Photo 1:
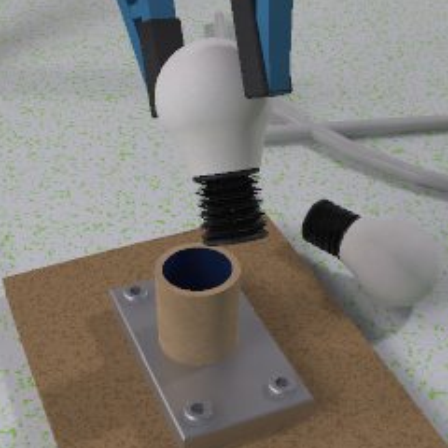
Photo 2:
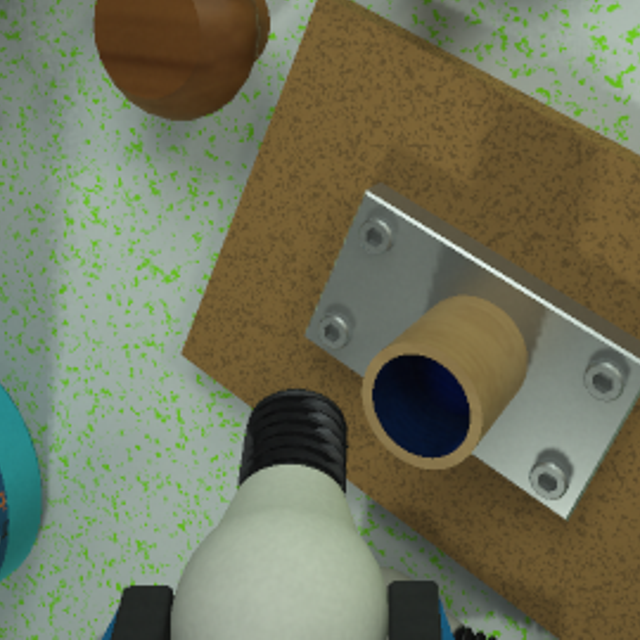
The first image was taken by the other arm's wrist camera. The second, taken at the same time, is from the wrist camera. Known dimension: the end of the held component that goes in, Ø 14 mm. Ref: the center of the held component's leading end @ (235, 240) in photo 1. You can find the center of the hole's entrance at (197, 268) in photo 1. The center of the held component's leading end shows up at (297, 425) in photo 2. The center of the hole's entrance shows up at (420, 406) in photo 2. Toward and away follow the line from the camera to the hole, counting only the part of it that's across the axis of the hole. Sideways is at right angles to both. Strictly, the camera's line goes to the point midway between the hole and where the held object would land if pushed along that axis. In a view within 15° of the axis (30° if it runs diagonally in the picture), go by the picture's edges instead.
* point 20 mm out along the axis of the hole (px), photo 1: (195, 192)
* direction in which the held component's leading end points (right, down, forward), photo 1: [0.14, 0.96, 0.25]
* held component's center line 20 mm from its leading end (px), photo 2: (286, 548)
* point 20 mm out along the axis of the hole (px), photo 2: (355, 473)
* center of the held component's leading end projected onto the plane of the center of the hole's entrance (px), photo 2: (347, 383)
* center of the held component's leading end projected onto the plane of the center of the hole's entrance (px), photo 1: (234, 294)
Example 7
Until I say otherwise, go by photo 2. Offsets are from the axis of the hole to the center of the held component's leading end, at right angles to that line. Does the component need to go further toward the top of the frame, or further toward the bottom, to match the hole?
Further toward the bottom
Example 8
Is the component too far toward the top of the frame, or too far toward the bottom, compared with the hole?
Too far toward the top
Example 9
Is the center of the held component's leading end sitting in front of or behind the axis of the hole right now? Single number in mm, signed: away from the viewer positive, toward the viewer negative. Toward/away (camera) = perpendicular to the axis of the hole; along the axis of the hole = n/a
+7
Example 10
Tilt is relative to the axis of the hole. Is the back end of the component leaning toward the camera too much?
Yes
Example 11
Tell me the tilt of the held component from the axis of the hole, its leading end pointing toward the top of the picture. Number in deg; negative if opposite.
+30.2
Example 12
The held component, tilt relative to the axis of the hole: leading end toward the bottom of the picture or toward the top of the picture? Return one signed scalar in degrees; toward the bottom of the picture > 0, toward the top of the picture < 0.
-30.2
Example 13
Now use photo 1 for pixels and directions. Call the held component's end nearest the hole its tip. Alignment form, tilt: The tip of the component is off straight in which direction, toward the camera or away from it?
The tip is off straight by 29.9° toward the camera.
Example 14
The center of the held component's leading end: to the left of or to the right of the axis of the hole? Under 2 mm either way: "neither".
right
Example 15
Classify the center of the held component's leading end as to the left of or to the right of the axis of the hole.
right
